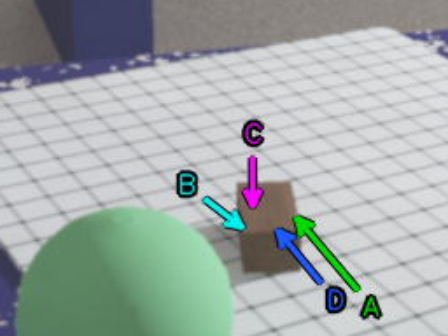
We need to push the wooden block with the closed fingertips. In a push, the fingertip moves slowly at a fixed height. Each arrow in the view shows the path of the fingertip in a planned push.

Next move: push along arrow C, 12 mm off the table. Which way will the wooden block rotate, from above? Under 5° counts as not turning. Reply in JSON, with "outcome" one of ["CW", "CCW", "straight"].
{"outcome": "CCW"}

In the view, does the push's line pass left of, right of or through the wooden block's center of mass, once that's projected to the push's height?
Left of it

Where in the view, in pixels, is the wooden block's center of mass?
[267, 225]

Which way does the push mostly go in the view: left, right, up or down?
down

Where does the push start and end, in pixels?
From [252, 158] to [252, 205]
